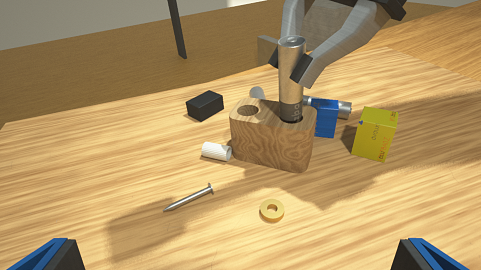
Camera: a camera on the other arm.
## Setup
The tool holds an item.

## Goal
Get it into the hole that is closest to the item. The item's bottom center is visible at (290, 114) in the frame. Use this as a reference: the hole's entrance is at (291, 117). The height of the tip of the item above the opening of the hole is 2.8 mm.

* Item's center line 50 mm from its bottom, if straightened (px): (293, 61)
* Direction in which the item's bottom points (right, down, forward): [0.12, 0.74, 0.67]
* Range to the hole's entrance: 24.8 cm
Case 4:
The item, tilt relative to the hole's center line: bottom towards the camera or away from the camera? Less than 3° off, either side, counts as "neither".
Away
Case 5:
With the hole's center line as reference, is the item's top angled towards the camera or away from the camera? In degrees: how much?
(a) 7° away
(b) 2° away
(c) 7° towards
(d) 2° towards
c
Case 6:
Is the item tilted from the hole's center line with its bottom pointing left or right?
Right
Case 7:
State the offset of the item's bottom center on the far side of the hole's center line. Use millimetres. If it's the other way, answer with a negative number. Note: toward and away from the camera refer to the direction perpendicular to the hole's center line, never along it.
0.9
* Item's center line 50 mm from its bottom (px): (291, 65)
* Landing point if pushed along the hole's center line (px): (290, 116)
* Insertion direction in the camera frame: [0.07, 0.81, 0.59]
